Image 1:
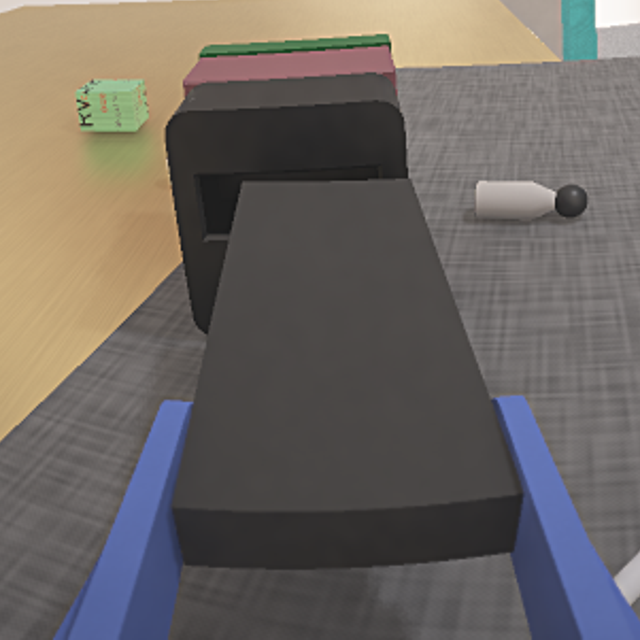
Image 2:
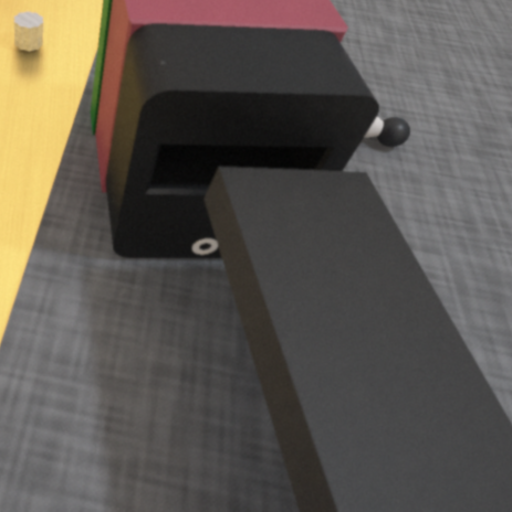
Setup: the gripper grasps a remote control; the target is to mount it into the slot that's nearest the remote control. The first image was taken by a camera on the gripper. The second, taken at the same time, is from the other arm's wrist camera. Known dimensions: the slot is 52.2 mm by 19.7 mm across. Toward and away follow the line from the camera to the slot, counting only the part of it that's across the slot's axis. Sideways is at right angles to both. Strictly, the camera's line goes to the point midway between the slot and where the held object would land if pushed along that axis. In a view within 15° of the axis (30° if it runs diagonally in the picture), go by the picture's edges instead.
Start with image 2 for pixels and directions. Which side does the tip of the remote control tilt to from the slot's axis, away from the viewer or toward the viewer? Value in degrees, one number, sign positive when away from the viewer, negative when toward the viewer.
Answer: -1
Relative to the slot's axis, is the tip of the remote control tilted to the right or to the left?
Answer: Left
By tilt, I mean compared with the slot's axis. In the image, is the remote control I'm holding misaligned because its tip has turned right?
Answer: No
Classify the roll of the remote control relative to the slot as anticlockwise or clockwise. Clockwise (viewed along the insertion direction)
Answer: Clockwise
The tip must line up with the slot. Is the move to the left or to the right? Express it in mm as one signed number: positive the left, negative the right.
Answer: 12
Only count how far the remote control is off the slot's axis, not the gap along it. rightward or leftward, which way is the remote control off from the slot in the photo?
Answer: rightward
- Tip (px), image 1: (327, 203)
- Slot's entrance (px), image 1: (290, 204)
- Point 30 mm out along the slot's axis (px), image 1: (283, 251)
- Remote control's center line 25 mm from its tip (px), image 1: (329, 243)
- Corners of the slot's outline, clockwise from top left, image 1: (198, 177), (377, 168), (382, 228), (206, 237)
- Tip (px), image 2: (284, 185)
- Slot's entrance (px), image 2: (236, 171)
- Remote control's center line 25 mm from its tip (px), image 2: (314, 253)
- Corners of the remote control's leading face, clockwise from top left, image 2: (218, 166), (366, 171), (342, 202), (203, 198)
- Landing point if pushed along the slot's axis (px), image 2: (275, 162)
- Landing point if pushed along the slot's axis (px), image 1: (327, 190)
